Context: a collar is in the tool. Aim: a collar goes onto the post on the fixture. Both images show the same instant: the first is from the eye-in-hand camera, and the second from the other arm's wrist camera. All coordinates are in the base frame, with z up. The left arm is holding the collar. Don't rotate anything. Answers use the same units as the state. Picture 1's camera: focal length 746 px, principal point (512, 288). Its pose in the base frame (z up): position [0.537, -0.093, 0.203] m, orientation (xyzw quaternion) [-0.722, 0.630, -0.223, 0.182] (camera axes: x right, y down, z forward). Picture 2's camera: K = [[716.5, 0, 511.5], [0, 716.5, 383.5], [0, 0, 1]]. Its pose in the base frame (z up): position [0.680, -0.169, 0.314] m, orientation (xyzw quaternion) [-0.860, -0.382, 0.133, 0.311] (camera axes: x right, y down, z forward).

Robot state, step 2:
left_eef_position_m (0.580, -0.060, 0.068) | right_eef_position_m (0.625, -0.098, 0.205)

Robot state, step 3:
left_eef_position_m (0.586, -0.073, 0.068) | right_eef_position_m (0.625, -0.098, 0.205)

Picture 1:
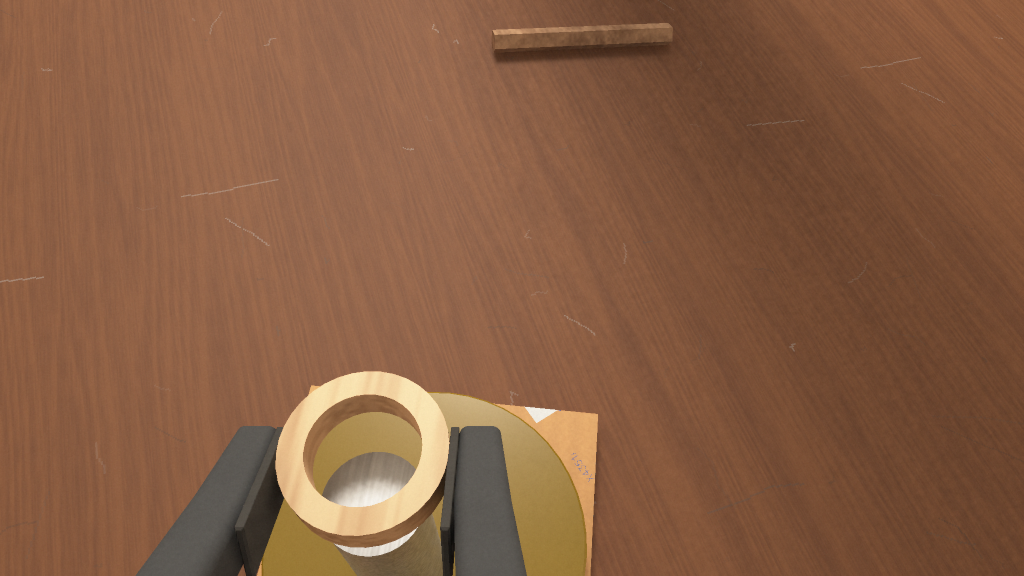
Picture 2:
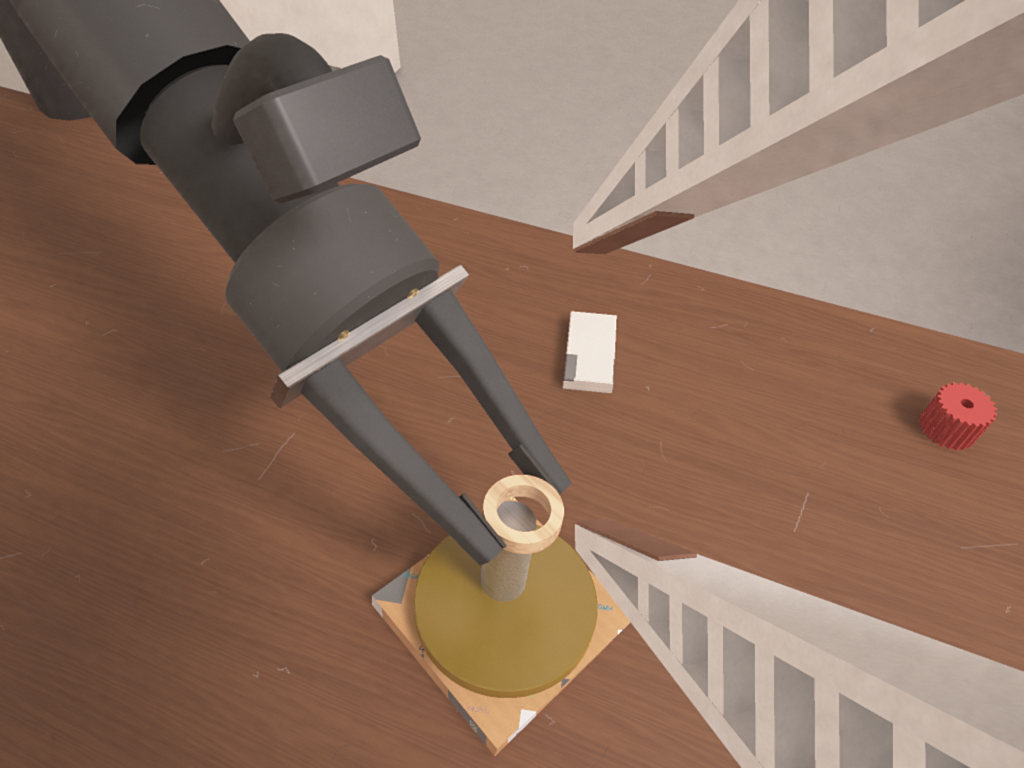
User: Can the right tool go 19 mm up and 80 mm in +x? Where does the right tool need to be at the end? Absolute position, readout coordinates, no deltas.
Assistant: (0.705, -0.098, 0.224)
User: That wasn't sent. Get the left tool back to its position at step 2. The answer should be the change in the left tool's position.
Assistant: (-0.006, 0.013, 0.000)
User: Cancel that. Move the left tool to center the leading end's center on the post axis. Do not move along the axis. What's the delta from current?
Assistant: (-0.005, 0.000, 0.000)
